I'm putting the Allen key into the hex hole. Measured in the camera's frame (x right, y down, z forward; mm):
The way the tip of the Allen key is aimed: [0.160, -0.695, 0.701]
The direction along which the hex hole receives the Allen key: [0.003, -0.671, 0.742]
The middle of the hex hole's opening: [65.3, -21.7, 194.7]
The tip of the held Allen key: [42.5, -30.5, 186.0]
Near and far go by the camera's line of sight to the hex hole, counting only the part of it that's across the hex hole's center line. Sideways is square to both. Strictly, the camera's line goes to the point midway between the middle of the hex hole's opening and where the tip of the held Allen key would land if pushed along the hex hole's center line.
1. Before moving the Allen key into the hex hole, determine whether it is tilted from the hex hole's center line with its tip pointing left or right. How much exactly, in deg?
Right, 9.3 deg

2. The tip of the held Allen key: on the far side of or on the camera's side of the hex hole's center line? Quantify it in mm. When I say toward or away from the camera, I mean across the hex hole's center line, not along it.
Camera's side, 21 mm

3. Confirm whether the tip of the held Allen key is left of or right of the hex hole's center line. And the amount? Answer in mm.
Left, 15 mm
